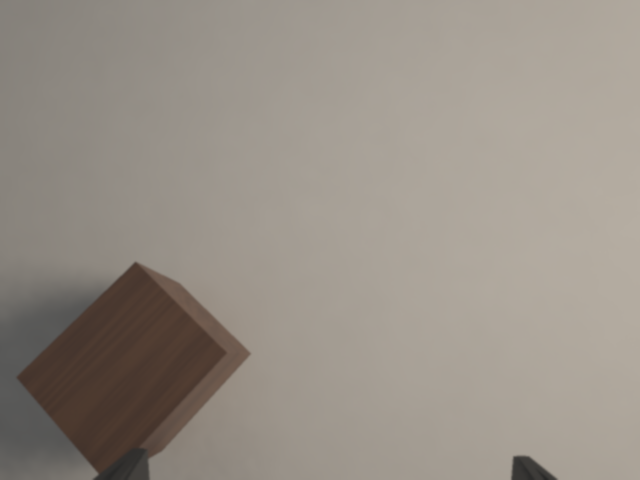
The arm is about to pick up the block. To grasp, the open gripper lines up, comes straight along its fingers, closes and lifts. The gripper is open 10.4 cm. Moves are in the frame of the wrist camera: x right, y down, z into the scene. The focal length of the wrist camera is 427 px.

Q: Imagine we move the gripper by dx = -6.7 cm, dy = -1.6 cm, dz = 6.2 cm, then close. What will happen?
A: It's held firmly, and lifts cleanly.
